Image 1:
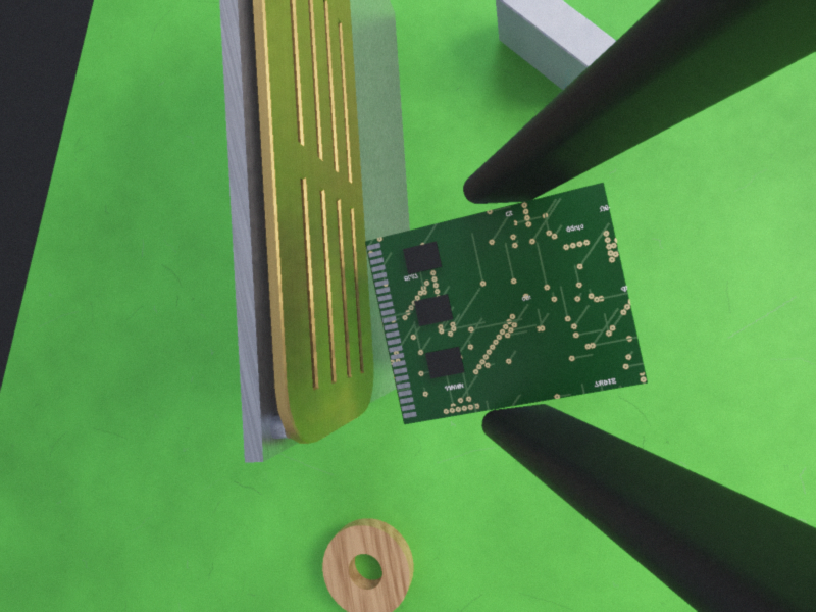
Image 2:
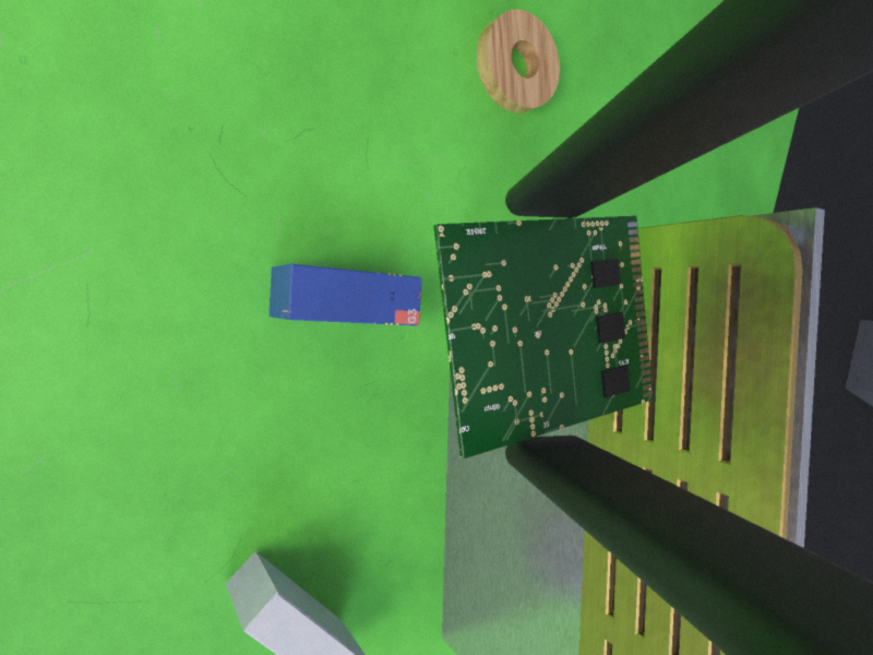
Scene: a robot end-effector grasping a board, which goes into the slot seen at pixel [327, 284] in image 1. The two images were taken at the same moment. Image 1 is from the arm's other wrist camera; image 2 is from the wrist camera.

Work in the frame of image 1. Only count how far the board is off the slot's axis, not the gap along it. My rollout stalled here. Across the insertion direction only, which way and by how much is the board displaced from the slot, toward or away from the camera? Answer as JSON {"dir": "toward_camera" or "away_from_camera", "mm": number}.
{"dir": "away_from_camera", "mm": 5}
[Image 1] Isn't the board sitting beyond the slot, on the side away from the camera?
Yes
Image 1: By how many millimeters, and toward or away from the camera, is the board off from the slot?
5 mm away from the camera.
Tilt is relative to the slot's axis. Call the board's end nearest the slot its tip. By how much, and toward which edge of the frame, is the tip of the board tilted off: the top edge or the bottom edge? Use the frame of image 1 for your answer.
8° toward the bottom edge
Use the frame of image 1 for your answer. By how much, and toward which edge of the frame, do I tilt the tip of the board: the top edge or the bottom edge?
8° toward the top edge
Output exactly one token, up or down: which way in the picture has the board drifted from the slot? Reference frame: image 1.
down
